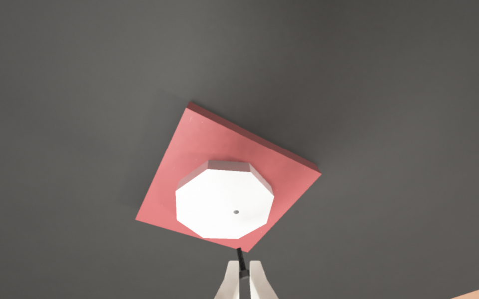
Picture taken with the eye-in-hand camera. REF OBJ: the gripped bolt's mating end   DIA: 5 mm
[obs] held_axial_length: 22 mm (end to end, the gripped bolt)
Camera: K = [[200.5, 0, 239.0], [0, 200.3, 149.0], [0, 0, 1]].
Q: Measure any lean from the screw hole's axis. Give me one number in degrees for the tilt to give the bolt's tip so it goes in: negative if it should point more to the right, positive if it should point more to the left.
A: -10°
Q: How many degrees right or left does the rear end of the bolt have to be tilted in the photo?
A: 10° left.
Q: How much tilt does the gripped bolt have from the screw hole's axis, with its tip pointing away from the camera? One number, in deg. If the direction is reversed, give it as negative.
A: -19
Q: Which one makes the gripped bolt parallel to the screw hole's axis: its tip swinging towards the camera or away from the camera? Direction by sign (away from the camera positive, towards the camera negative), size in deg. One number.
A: 19
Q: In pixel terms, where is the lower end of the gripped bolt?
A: (238, 248)
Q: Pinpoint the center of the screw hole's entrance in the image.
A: (236, 212)
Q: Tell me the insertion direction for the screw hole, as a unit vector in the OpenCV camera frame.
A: [-0.06, -0.51, 0.86]
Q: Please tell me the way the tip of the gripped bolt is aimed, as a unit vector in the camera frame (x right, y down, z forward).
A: [-0.24, -0.74, 0.62]
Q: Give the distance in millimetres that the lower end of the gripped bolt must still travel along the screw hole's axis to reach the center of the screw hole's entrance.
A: 39.2 mm
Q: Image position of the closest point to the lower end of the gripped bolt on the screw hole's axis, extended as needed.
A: (238, 248)
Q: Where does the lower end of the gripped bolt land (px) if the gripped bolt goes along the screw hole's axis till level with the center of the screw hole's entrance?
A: (236, 212)
